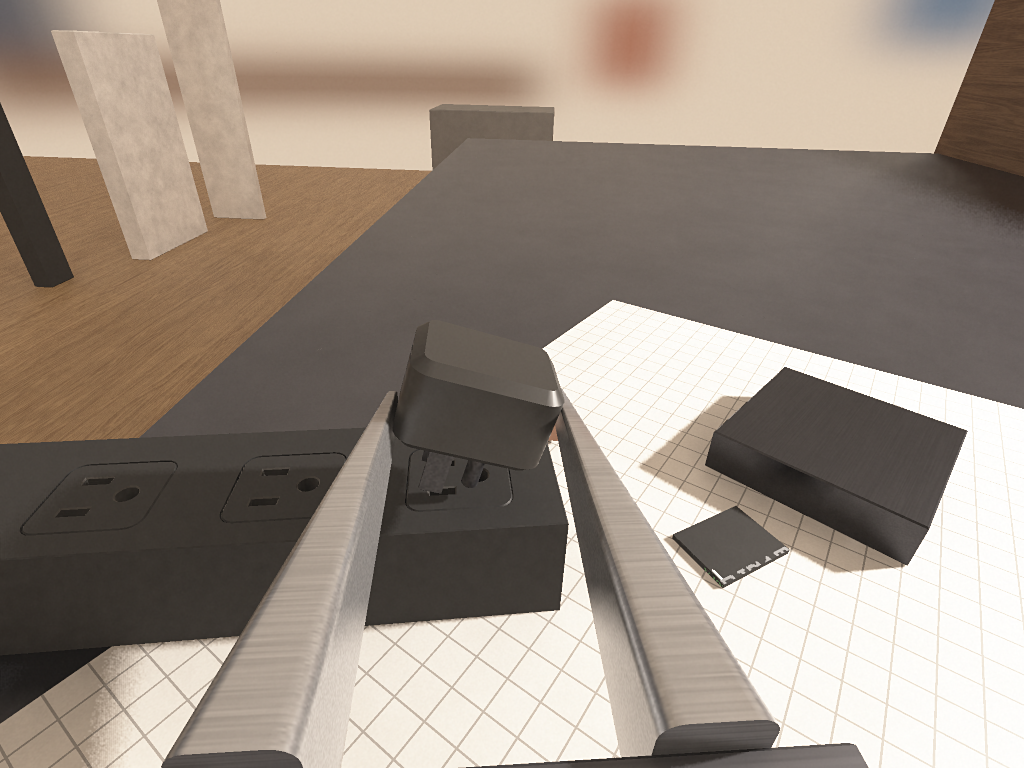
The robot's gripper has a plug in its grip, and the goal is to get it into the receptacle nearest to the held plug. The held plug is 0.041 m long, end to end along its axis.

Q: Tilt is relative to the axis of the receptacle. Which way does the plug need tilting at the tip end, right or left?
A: Right
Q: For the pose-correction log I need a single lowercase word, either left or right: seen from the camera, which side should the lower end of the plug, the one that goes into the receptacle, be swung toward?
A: right
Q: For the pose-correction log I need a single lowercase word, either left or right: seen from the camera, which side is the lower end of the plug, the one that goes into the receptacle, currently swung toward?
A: left
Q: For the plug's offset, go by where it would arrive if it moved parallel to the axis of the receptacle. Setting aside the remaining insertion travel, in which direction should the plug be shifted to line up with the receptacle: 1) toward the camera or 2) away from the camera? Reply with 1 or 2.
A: 2
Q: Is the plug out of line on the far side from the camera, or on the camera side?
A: On the camera side, 8.7 mm.
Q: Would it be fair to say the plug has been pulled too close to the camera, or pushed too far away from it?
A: pulled
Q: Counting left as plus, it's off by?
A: 3.1 mm
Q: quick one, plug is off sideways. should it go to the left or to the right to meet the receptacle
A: to the right
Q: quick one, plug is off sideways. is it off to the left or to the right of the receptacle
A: to the left
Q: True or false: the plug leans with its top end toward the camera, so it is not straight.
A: False
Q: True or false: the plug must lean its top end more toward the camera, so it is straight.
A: True
